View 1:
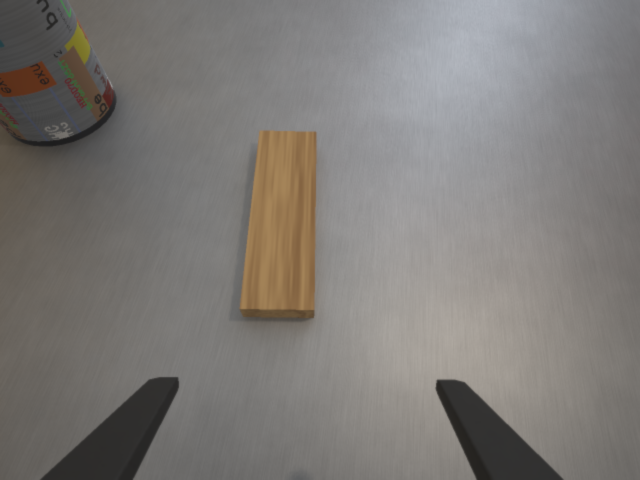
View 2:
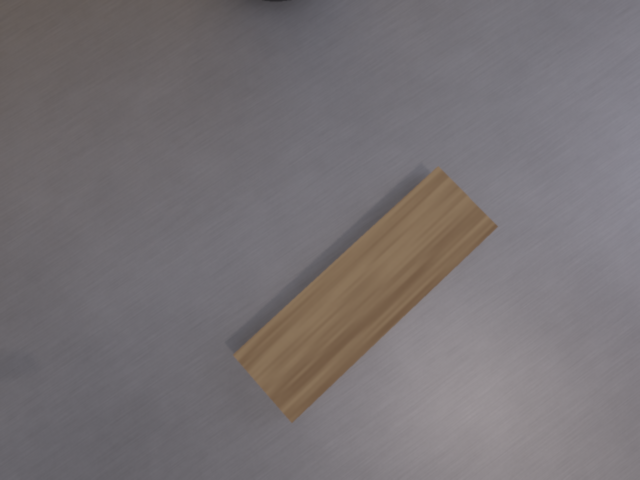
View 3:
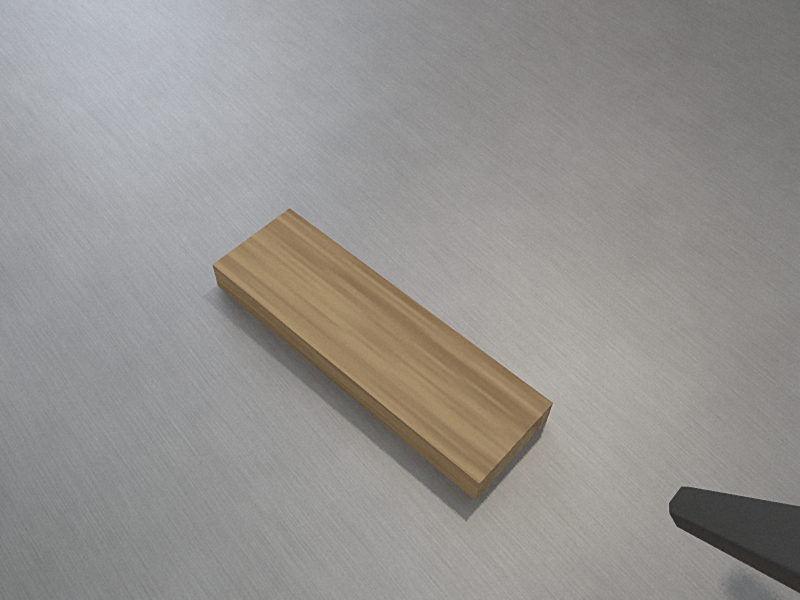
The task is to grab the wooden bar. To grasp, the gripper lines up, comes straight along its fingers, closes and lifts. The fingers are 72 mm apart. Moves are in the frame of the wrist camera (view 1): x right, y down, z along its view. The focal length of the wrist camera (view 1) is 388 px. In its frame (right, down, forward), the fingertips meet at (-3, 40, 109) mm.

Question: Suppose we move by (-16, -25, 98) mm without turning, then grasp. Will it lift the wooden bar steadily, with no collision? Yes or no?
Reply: Yes

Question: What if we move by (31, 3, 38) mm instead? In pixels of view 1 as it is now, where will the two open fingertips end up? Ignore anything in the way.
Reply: (297, 352) and (486, 354)

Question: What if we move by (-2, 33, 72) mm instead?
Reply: (231, 396) and (385, 397)

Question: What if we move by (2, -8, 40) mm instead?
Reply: (221, 323) and (410, 326)

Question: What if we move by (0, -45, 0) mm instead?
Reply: (178, 219) and (436, 223)

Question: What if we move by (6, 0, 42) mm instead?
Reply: (233, 342) and (418, 344)

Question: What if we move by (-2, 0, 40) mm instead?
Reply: (210, 344) and (398, 346)
